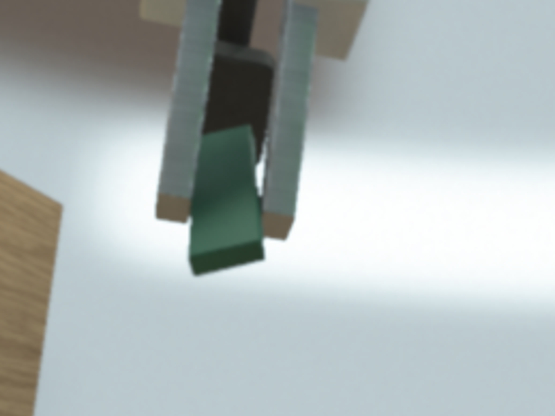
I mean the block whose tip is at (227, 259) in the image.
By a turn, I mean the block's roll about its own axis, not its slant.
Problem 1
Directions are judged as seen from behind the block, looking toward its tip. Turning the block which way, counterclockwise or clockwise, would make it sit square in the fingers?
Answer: counterclockwise
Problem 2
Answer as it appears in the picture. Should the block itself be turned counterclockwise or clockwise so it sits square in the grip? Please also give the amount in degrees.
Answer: 24° clockwise
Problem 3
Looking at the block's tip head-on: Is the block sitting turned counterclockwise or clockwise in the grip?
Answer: counterclockwise
